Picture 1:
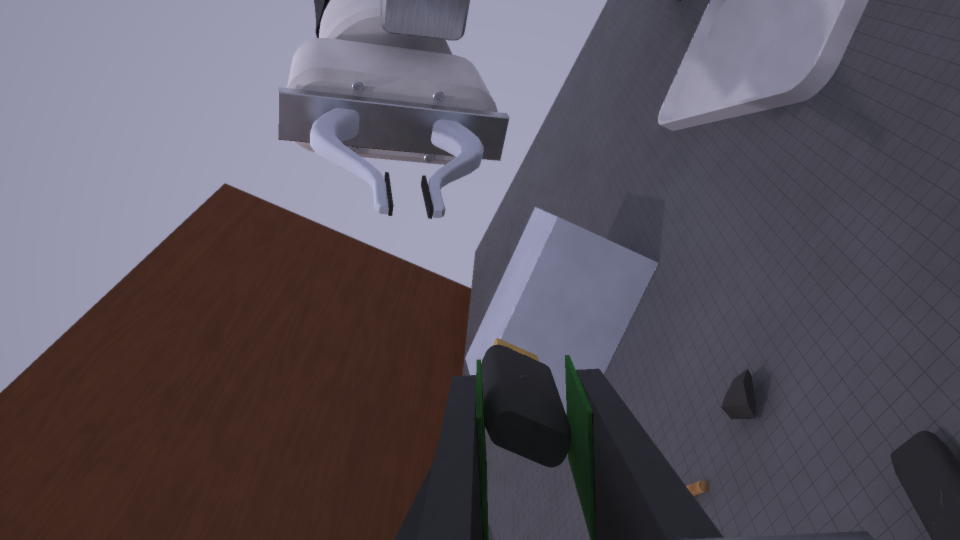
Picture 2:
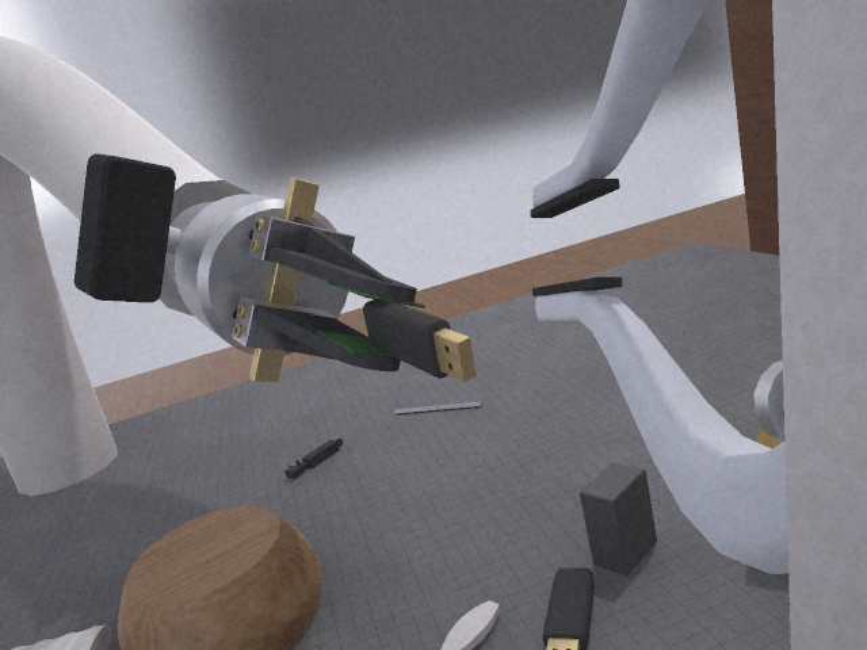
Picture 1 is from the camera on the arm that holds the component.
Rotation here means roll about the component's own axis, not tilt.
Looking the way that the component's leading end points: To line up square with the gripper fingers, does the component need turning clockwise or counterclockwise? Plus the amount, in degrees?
counterclockwise, 28°
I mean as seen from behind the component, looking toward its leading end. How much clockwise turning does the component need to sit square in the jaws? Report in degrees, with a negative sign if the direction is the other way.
-28
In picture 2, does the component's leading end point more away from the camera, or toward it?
toward
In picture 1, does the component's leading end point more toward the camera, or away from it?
away
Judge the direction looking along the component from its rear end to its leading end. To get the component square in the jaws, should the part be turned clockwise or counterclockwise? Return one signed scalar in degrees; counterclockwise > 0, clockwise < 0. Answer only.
28
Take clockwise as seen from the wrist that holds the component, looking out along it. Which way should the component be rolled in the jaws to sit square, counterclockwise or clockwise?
counterclockwise
